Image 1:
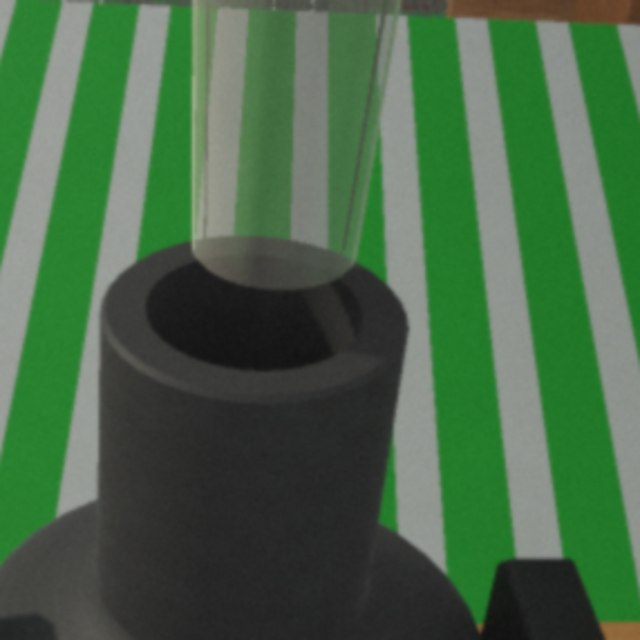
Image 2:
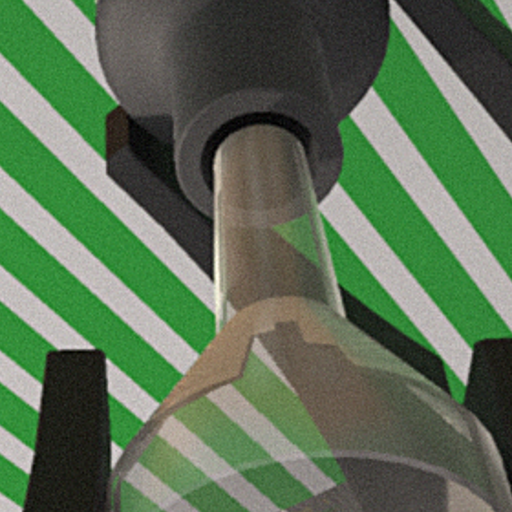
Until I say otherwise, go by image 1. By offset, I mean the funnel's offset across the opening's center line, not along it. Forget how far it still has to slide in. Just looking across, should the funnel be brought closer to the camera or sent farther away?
closer
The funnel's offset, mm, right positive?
1 mm
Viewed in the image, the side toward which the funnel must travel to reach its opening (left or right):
Left
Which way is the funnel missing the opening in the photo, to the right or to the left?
It's missing it to the right.
